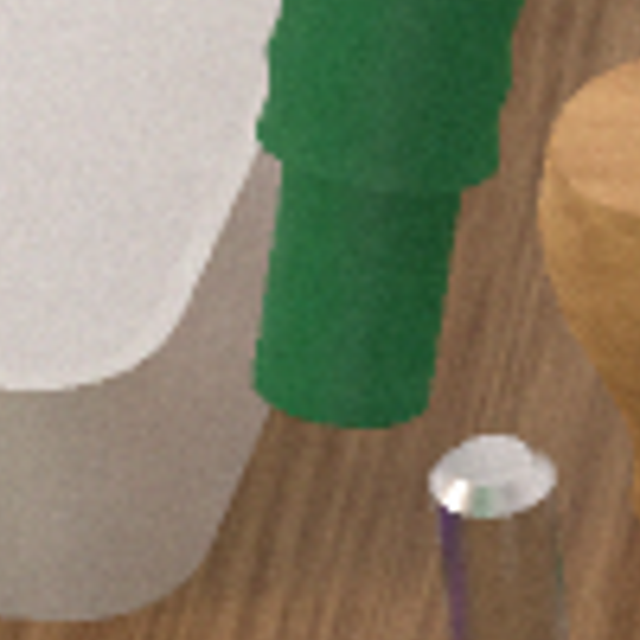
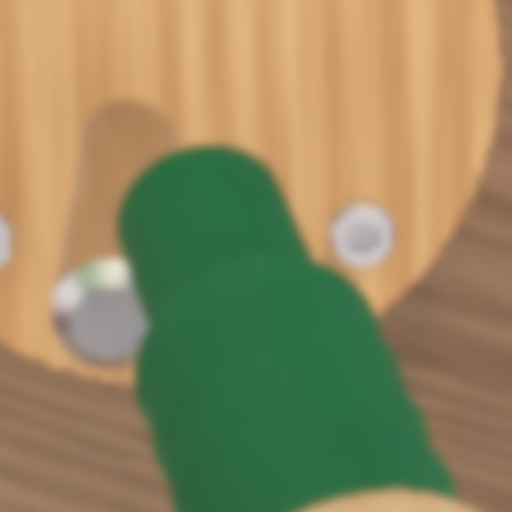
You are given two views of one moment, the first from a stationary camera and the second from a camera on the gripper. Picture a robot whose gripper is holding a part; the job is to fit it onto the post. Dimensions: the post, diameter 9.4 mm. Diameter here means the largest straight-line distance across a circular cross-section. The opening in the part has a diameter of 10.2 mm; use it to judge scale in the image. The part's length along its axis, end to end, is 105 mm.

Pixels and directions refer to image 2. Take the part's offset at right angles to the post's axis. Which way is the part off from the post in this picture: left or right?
right
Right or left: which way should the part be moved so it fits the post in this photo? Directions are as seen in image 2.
left
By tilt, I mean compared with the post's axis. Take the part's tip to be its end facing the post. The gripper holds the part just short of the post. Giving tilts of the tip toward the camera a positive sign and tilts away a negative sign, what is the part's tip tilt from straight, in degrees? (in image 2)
+15°
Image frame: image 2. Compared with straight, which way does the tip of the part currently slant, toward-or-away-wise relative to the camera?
Toward the camera
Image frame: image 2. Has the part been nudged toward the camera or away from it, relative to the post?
Toward it
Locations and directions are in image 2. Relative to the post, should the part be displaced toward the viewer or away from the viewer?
Away from the viewer
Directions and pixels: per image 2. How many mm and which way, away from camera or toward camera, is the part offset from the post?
10.4 mm toward the camera.
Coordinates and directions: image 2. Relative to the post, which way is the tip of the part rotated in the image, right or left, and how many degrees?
Left, 13 degrees
